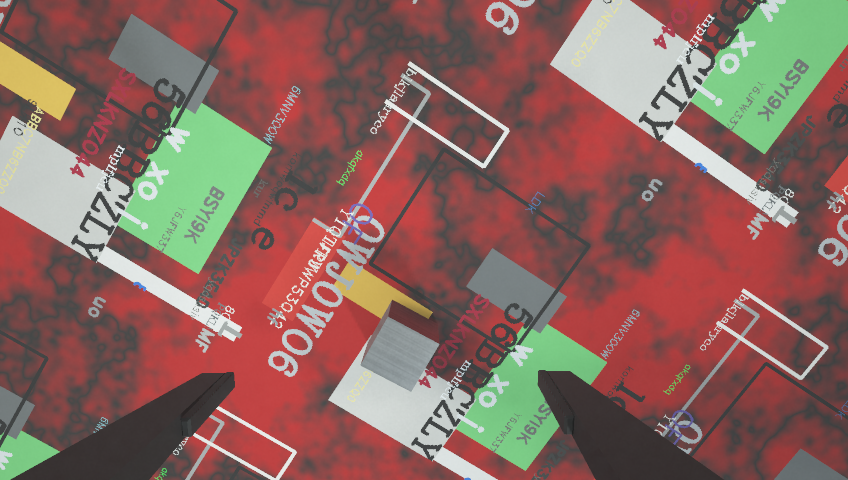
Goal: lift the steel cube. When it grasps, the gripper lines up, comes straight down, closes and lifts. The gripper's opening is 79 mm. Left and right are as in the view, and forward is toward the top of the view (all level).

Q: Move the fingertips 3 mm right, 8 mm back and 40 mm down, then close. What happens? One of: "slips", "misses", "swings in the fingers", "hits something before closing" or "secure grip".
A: secure grip

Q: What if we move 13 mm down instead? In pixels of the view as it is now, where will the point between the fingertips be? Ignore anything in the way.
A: (390, 357)
